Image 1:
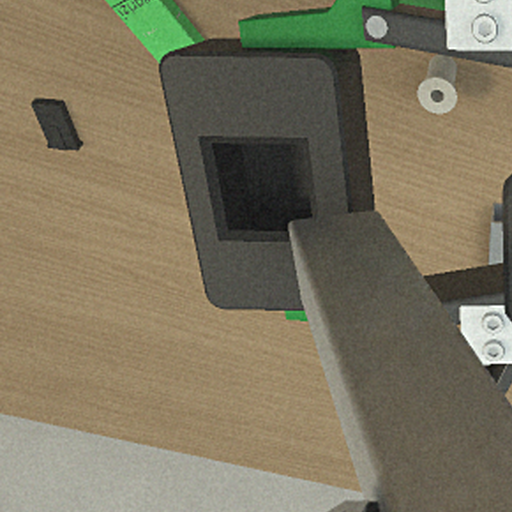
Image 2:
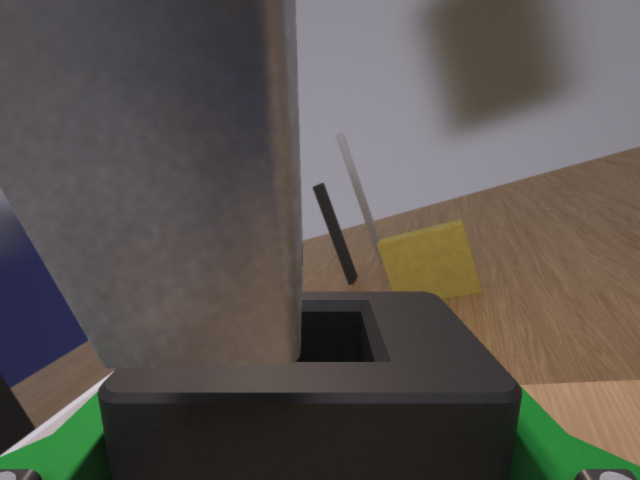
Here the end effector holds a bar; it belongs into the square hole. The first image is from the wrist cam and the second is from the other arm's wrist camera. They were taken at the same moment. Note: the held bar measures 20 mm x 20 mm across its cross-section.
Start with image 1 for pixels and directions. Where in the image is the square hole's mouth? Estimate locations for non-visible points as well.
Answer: (261, 190)

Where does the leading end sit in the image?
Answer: (341, 258)

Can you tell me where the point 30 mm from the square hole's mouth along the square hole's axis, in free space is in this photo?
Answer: (216, 232)

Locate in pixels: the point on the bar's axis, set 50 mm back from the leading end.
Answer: (384, 350)

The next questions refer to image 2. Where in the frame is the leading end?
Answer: (221, 296)

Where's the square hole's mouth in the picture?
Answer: (314, 325)

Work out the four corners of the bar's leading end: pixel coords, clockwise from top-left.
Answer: (168, 250), (303, 248), (300, 364), (96, 368)

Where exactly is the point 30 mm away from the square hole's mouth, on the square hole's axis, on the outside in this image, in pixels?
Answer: (313, 166)

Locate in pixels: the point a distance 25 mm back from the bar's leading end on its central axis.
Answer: (171, 71)

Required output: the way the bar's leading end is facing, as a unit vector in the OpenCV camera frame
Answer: [-0.01, 0.83, 0.56]

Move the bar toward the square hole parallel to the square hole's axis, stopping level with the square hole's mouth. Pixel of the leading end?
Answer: (228, 396)

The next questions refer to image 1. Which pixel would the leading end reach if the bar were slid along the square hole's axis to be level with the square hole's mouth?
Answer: (354, 237)

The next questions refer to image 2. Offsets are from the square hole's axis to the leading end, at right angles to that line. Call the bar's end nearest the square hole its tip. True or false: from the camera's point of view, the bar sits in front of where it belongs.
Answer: True

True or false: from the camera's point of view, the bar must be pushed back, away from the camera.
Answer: True

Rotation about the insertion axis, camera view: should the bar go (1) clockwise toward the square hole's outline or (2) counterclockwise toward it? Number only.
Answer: 1

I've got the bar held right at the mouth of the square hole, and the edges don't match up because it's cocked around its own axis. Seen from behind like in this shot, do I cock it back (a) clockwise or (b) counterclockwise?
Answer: a

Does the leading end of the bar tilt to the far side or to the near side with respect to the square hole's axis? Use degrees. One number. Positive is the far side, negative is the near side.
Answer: 21

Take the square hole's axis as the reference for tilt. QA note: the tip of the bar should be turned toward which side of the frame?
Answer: Left
